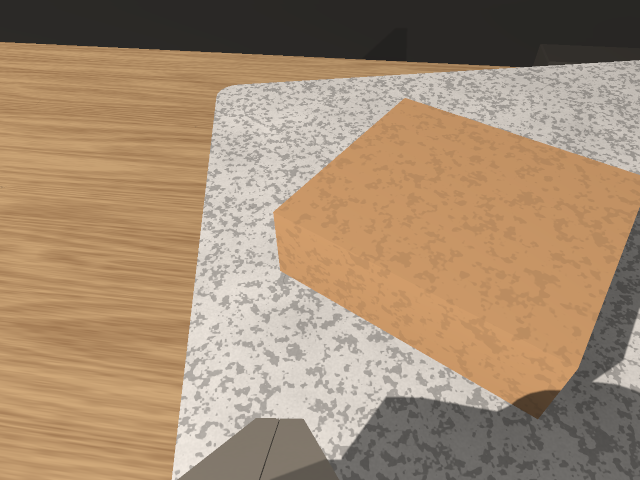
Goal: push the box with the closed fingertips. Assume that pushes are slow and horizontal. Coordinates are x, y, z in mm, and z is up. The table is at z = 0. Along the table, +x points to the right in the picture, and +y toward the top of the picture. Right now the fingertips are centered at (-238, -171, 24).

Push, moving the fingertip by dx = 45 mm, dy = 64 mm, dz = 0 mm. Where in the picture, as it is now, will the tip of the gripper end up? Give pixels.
(439, 233)

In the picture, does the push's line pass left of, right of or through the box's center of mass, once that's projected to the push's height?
Through it

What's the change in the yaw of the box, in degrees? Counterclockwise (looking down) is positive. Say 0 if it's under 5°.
0
